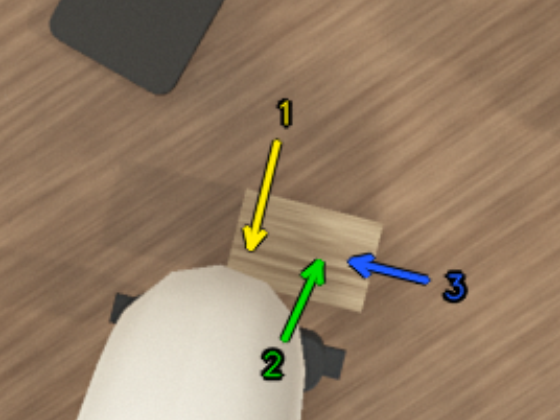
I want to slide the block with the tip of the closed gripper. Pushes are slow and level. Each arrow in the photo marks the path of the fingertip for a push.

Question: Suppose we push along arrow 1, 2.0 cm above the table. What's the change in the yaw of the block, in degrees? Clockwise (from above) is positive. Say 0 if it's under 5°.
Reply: -35
